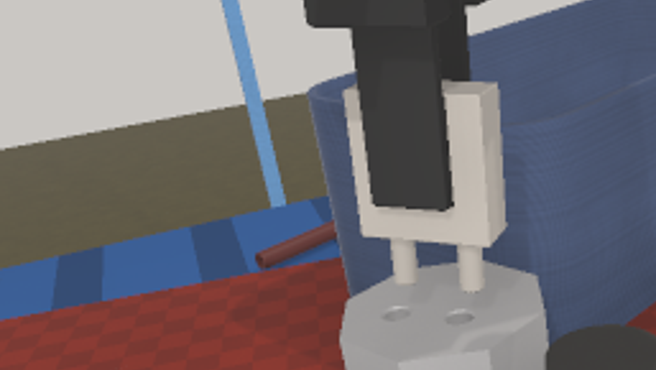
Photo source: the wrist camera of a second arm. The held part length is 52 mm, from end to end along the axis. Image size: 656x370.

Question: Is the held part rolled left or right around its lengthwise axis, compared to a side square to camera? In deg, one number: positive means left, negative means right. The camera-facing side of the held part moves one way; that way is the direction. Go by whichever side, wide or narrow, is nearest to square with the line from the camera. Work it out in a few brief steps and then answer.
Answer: Across its lower end, its midline runs from (396, 280) to (483, 289)
Square to the camera, that would run from (392, 289) to (486, 280)
So it's rolled about 25° left
Answer: +25

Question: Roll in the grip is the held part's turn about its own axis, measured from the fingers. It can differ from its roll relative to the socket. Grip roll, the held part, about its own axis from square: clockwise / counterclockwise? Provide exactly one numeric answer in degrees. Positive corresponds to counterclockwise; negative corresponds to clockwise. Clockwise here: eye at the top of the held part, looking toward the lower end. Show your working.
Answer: Across its lower end, its midline runs from (396, 280) to (483, 289)
Square in the fingers, that would run from (396, 280) to (483, 289)
So it's rolled about 0°
Answer: 0

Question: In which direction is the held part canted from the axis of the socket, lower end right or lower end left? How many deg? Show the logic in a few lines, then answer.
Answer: Lower end at (439, 285)
10 mm back along its center line: (436, 250)
If it were straight, that would be at (433, 250)
The difference has a component of 2.4 px right
At about 3.94 px/mm, that's 2.4 / 3.94 = 0.6 mm
Its top leans asin(0.6 / 10) = 3° that way, so its lower end points left
Answer: Left, 3 degrees

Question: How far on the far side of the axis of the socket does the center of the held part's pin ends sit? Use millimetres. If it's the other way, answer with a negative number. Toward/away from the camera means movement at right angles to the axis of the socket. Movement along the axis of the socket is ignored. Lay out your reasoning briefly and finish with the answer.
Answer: Lower end at (439, 285), socket at (427, 315)
Gap along the axis ≈ 11.0 mm
Pushed straight in, it lands at (445, 321)
Its miss has a component of 9.8 px towards the camera
Scale that way ≈ 1.73 px/mm
Offset = 9.8 / 1.73 = 5.7 mm
Answer: -5.7
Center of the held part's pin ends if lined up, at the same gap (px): (421, 278)
